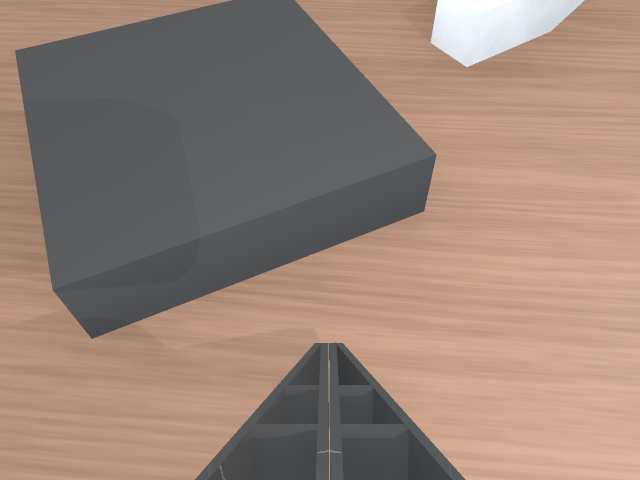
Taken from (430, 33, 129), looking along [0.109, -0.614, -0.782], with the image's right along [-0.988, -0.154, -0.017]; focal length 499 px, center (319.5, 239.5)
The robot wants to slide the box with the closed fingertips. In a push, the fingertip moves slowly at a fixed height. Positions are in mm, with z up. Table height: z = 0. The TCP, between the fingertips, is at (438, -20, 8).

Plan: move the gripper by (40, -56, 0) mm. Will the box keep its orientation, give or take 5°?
Yes

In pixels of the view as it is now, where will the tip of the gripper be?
(234, 195)

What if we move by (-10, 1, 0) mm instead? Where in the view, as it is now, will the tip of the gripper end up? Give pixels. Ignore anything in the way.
(368, 379)

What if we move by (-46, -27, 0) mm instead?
(504, 301)
